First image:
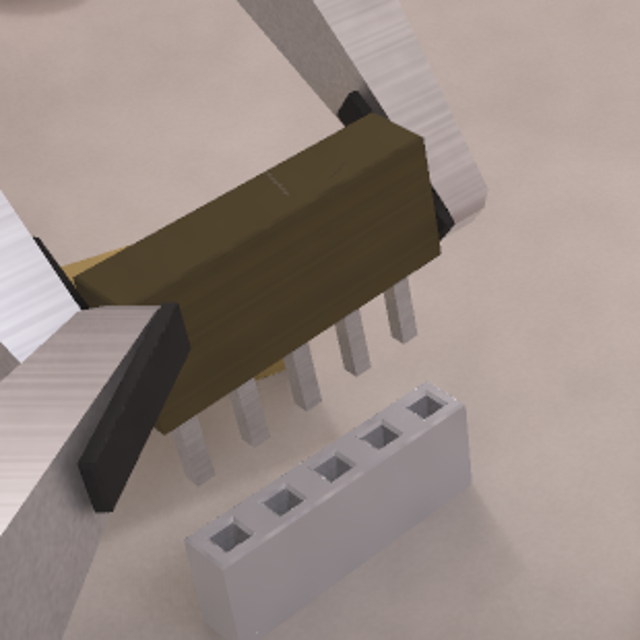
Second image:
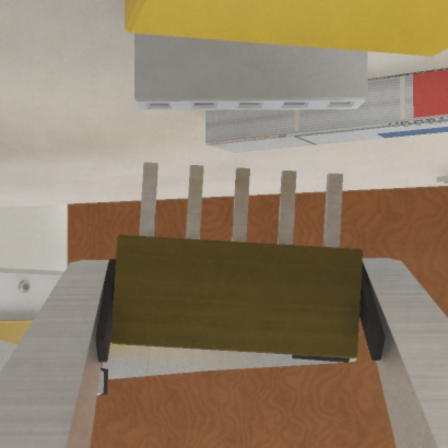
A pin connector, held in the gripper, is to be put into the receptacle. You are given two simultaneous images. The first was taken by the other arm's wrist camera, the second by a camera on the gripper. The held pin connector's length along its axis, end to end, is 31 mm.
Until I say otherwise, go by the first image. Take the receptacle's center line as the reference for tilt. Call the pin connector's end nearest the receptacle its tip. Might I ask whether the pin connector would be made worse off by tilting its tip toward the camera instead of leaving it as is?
No
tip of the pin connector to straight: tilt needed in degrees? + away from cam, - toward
-2°
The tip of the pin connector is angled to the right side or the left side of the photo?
It is angled to the right side.
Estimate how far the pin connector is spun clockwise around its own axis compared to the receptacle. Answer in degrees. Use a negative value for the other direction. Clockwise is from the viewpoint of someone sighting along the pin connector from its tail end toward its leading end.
0
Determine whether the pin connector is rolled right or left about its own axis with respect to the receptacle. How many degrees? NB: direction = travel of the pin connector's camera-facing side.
0 degrees
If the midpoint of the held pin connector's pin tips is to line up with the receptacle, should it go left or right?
right
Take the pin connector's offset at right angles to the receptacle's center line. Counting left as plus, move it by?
-1.7 mm
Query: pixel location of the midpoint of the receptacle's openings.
(332, 465)
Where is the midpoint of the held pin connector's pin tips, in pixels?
(308, 402)
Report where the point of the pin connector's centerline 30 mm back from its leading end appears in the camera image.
(260, 209)
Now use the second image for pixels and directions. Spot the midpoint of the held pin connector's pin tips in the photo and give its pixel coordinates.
(243, 168)
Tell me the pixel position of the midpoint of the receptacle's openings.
(249, 105)
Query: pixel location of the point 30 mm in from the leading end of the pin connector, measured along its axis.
(233, 341)
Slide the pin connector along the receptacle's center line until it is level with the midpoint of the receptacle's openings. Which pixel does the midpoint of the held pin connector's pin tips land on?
(242, 104)
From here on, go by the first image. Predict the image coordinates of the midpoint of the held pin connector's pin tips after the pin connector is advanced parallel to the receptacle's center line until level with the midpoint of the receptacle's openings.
(319, 468)
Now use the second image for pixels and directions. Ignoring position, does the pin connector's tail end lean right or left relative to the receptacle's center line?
left
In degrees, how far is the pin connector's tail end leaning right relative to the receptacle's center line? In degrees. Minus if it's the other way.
-4
